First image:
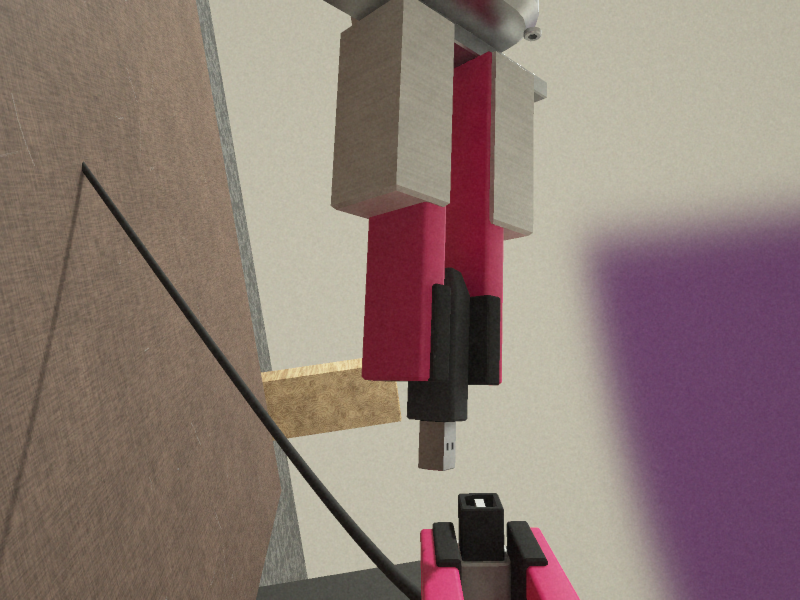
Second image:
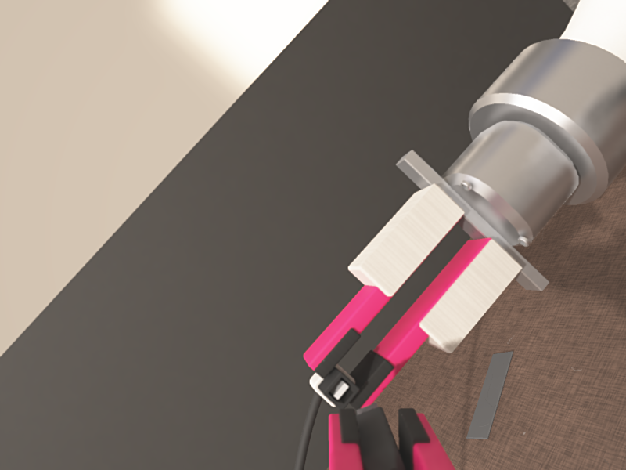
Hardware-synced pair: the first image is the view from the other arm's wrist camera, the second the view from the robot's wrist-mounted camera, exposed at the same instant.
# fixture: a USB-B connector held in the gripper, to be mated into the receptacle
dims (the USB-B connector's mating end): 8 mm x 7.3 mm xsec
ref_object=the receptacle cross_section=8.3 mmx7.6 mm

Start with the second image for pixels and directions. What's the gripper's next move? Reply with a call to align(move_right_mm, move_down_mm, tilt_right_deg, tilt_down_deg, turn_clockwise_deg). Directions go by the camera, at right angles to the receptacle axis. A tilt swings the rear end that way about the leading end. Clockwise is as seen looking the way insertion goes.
align(-8.8, -6.9, 10, -6, -25)
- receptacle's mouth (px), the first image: [480, 500]
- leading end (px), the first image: [435, 468]
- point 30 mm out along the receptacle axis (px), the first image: [478, 383]
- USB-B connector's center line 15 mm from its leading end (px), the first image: [437, 408]
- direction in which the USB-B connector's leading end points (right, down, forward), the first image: [-0.04, 0.99, -0.15]
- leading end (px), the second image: [369, 415]
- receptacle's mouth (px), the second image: [341, 391]
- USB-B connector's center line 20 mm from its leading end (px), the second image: [376, 438]
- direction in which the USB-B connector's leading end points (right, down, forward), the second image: [0.02, 0.00, 1.00]
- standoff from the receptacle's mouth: 8.7 mm
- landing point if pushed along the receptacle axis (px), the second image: [363, 409]
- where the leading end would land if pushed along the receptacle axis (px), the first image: [436, 502]

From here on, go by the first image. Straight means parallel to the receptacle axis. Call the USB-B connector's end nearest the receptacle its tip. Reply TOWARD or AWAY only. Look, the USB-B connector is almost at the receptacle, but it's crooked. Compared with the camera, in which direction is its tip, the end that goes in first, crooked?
TOWARD

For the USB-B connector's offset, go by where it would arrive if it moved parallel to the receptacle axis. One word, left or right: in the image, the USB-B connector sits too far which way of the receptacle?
left

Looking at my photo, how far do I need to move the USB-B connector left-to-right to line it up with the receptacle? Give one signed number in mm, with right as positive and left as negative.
+11.1 mm

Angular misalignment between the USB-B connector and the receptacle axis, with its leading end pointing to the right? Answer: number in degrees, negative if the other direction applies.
-2
